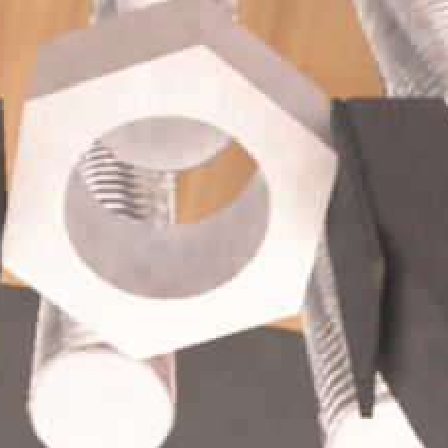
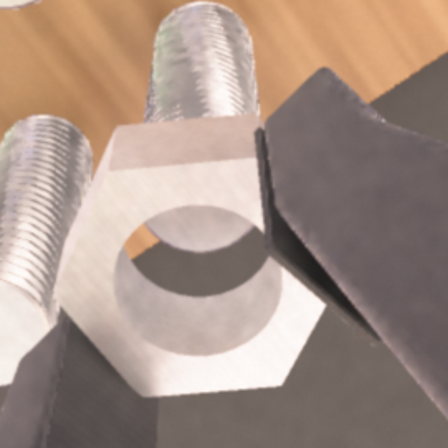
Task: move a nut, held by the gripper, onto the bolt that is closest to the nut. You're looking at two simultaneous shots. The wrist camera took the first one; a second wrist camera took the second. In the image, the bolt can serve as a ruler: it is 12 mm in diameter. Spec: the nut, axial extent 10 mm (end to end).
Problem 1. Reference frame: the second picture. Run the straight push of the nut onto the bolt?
Yes. It's lined up and straight, so guide it straight on.
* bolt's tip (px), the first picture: [165, 102]
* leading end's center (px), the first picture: [166, 141]
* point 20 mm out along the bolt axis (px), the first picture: [166, 235]
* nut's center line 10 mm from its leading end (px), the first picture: [166, 209]
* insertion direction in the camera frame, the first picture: [0.00, -0.45, 0.89]
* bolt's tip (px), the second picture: [199, 194]
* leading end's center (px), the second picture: [198, 228]
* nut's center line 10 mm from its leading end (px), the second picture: [198, 281]
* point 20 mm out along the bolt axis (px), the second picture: [196, 298]
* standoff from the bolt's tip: 7 mm
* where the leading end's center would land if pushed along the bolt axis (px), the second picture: [199, 196]
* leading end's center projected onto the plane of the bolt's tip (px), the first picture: [166, 100]
